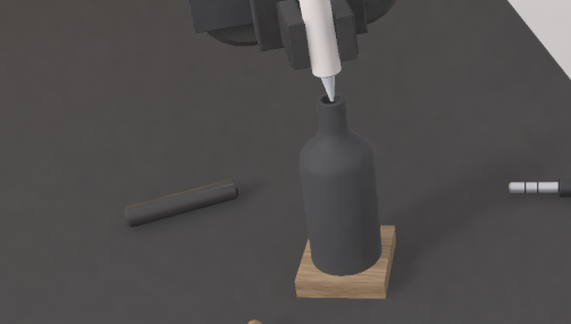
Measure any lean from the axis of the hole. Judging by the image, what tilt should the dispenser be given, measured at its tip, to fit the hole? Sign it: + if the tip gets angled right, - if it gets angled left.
-3°
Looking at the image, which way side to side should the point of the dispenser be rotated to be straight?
Left
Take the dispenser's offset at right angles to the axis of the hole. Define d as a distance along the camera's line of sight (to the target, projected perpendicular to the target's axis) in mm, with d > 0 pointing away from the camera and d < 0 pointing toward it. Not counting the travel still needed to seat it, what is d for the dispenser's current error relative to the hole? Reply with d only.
-3.7
